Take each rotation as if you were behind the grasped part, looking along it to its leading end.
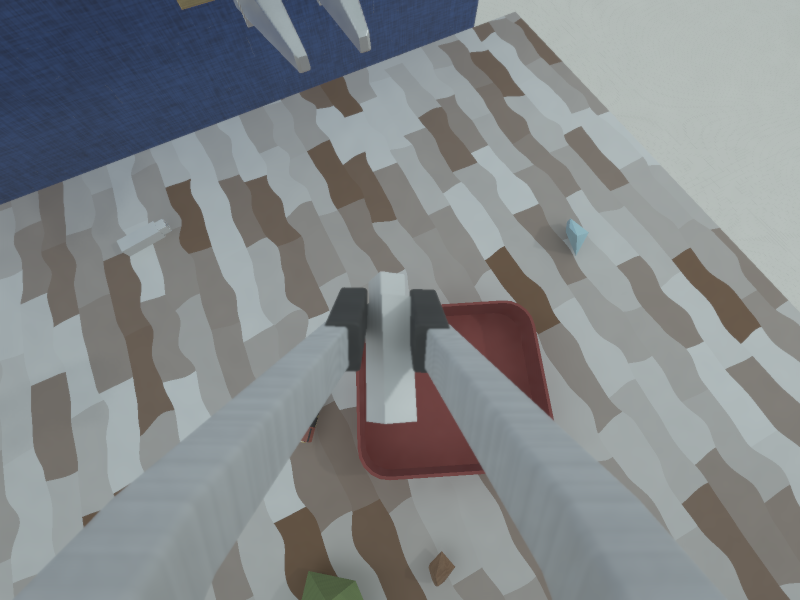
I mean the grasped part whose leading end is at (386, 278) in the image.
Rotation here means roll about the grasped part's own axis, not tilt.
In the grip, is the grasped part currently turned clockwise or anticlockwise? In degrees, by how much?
clockwise, 23 deg
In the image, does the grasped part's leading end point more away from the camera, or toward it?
away
